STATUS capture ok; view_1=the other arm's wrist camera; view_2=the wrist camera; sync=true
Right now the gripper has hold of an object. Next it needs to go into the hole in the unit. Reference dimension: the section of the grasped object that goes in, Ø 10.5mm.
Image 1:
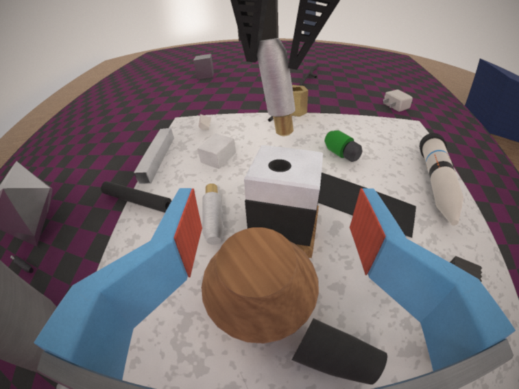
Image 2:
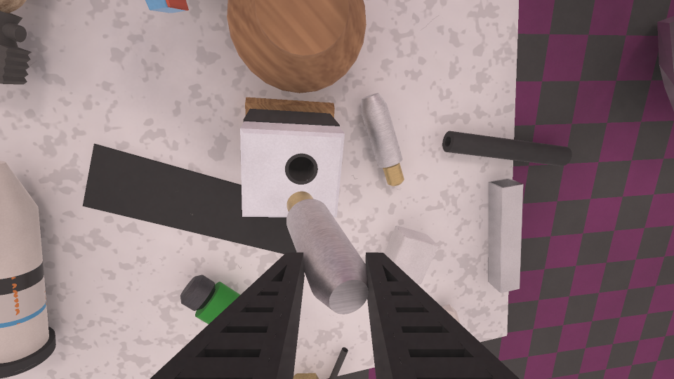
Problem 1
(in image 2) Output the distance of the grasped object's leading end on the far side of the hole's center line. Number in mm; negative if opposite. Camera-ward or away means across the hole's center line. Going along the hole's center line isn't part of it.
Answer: 7

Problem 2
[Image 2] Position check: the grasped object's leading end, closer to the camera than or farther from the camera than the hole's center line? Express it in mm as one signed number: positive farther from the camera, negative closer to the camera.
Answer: 7

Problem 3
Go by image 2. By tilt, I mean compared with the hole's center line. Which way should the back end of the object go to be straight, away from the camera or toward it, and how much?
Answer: Toward the camera, 1.6 degrees.

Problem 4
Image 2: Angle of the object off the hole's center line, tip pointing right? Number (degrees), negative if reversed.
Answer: -9.3

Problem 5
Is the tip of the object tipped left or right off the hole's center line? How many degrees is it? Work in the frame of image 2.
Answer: Left, 9.3°

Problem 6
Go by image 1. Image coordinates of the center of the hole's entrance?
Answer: (279, 165)

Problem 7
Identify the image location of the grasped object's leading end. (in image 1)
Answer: (285, 133)

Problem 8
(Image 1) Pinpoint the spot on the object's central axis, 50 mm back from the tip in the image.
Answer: (270, 47)

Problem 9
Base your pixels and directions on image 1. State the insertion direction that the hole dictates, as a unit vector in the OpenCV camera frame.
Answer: [0.02, 0.76, 0.65]

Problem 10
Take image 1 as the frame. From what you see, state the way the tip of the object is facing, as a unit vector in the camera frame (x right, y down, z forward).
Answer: [0.18, 0.77, 0.61]

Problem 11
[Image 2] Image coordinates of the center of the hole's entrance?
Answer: (301, 169)

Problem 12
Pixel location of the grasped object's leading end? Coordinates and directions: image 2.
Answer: (299, 202)

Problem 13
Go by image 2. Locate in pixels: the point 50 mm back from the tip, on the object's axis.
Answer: (343, 285)

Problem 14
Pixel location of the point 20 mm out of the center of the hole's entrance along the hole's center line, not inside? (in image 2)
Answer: (304, 186)

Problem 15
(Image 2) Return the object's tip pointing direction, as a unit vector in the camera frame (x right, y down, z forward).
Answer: [-0.31, -0.37, 0.88]

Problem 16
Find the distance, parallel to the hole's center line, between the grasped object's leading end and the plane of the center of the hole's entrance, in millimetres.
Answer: 18 mm

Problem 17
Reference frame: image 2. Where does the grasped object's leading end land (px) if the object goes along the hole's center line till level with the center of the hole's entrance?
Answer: (297, 185)

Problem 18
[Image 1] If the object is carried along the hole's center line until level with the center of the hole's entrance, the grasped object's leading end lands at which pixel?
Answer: (284, 159)

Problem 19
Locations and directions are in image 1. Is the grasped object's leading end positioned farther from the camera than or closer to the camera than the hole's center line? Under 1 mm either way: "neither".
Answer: Farther

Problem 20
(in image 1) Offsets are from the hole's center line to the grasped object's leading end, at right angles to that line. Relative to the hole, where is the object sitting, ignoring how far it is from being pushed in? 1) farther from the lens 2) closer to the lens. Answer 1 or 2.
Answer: 1
